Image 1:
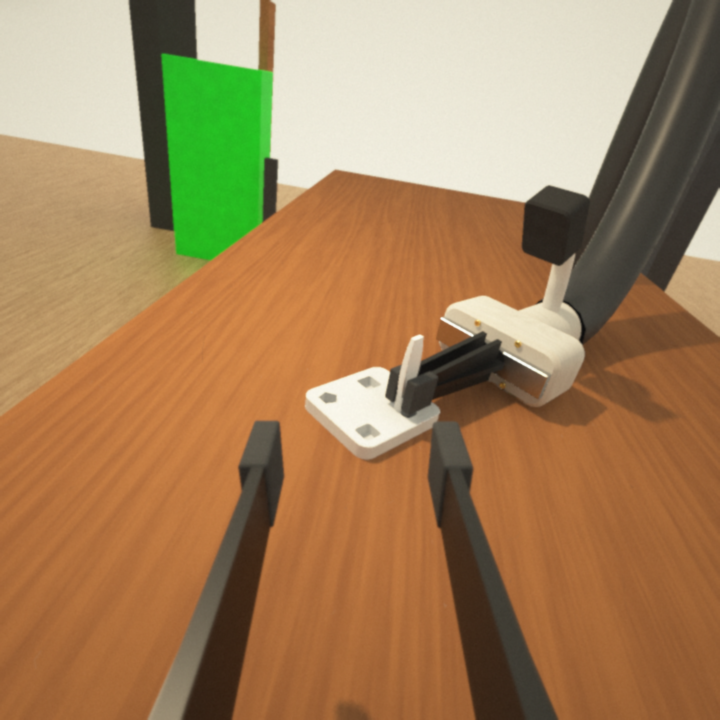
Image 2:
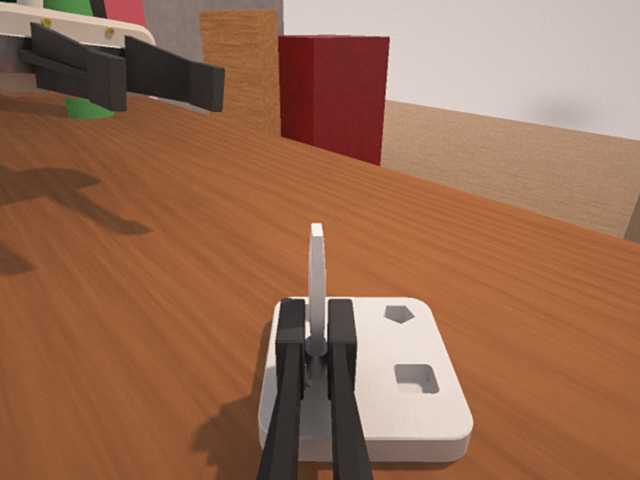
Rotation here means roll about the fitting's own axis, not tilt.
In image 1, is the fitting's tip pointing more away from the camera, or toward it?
away
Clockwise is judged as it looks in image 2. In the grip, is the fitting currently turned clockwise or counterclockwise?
counterclockwise
